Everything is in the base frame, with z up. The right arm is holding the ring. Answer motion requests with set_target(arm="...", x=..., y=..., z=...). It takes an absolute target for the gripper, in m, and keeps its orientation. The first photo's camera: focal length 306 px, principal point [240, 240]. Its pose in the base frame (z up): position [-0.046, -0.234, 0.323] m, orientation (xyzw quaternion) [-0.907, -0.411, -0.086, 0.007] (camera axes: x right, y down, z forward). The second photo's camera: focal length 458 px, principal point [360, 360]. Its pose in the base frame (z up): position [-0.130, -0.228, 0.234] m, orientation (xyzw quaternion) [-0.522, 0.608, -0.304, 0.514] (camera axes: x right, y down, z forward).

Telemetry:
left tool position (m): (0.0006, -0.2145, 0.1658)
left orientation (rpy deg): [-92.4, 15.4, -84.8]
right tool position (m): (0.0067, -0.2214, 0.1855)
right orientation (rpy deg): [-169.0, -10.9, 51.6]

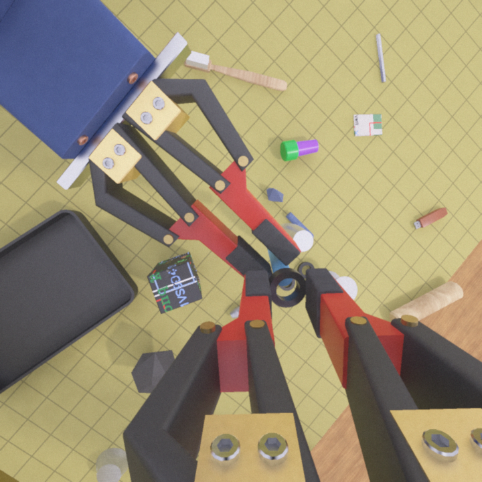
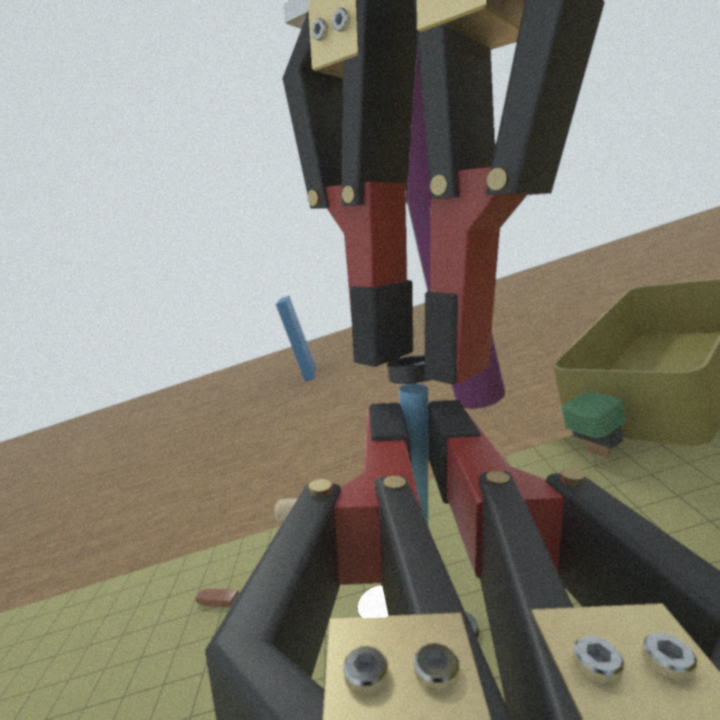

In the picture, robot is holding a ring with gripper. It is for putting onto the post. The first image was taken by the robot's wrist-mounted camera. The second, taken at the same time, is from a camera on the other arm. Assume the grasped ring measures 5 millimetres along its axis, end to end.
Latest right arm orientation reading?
[-169.0, -10.9, 51.6]
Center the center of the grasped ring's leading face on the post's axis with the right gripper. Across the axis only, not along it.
set_target(arm="right", x=0.0044, y=-0.2200, z=0.1860)
